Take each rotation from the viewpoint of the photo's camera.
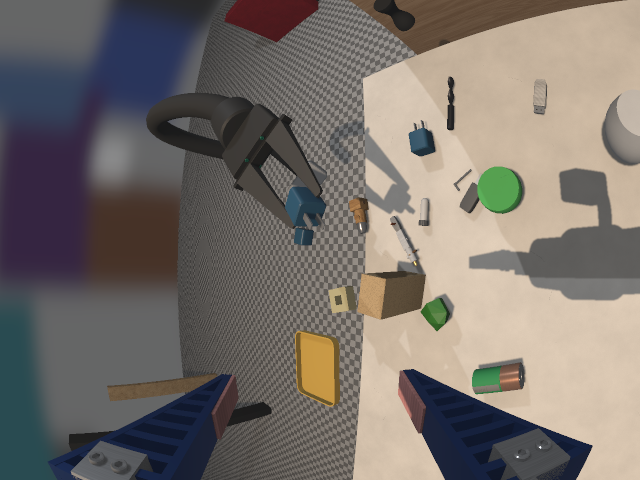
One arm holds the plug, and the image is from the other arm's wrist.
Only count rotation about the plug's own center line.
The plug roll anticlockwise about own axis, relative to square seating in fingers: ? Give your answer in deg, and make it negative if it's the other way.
23

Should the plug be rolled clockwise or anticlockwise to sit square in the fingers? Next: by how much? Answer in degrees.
Clockwise, 23°
